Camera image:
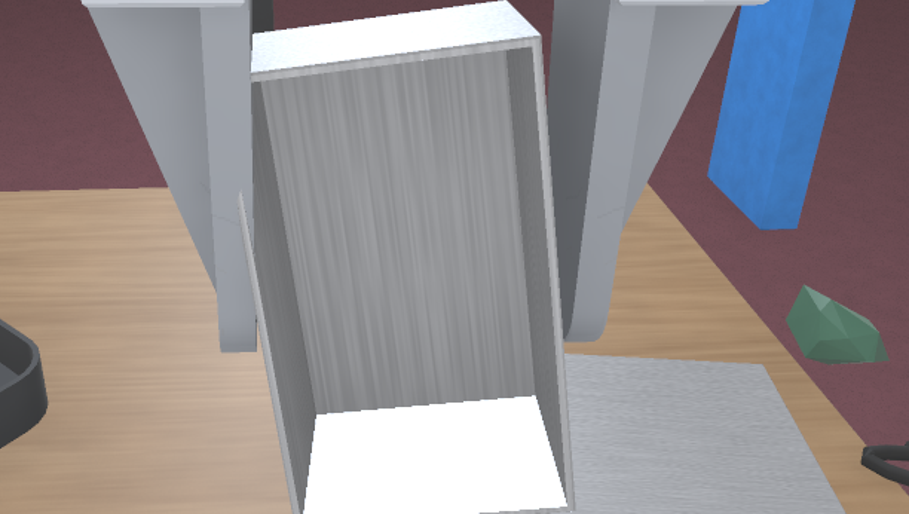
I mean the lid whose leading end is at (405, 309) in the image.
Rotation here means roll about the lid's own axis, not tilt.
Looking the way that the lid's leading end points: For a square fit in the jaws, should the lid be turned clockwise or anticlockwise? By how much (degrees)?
anticlockwise, 8°

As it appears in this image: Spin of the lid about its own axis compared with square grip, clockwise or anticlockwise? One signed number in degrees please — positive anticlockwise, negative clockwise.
8

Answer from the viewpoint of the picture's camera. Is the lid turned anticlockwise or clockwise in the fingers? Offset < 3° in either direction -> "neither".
anticlockwise
